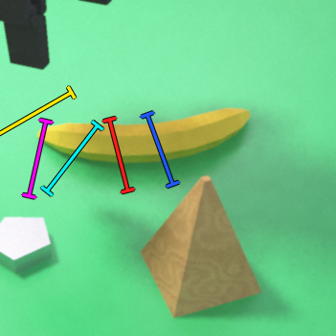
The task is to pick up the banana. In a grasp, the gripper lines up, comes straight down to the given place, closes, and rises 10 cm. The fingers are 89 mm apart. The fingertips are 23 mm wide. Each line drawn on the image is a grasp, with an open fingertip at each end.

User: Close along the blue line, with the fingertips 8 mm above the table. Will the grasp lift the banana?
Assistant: Yes.
